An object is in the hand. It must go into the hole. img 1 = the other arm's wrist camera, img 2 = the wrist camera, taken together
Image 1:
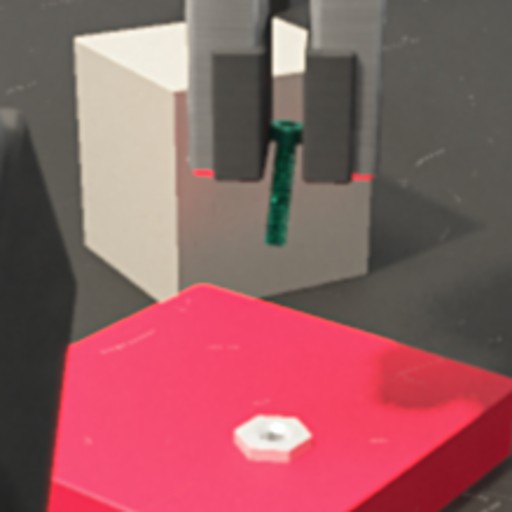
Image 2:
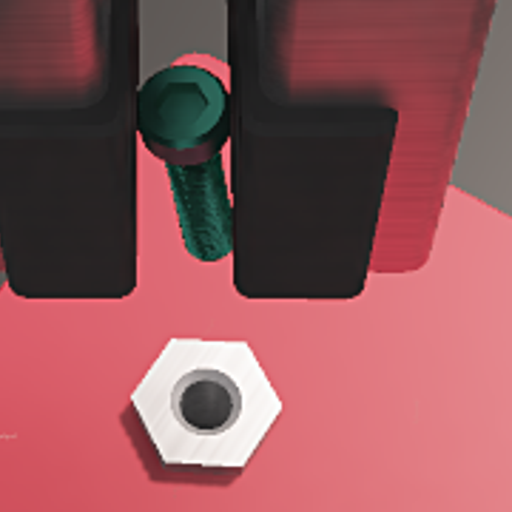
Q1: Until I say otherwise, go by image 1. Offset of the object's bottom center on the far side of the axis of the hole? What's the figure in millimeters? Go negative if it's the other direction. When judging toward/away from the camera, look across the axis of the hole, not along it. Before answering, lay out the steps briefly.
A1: Image 1: bottom at (275, 243), hole at (273, 432)
Image 2: bottom at (209, 239), hole at (206, 401)
Let g be the gap along the axis, d the offset away from image 1's camera, and s the offset to the right in image 1
s ≈ 0.1 mm
In image 1 it looks 32.8 mm out along the axis: 0.88 g + 0.48 d = 32.8
In image 2 it looks 12.0 mm out along the axis: 0.35 g - 0.93 d - 0.09 s = 12.0
Solving: g = 36.8 mm, d = 0.9 mm
Final answer: 0.9
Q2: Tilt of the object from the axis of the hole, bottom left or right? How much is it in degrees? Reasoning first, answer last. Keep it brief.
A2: Bottom at (275, 243)
20 mm back along its center line: (287, 131)
If it were straight, that would be at (276, 131)
The difference has a component of 11.5 px right
At about 5.98 px/mm, that's 11.5 / 5.98 = 1.9 mm
Its upper end leans asin(1.9 / 20) = 5° that way, so its bottom points left
Final answer: 5 degrees left
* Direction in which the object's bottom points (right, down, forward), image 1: [-0.09, 0.89, 0.44]
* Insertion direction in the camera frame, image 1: [0.00, 0.89, 0.46]
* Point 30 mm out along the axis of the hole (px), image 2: (209, 264)
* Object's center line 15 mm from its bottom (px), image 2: (190, 147)
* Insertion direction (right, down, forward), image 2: [0.09, 0.50, 0.86]
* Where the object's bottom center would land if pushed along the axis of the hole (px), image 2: (206, 412)
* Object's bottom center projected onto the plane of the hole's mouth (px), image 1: (273, 430)
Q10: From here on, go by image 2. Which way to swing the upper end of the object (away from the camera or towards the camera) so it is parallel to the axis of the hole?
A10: Away
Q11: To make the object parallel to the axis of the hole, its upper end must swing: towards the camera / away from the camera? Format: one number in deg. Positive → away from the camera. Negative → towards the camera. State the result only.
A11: 2
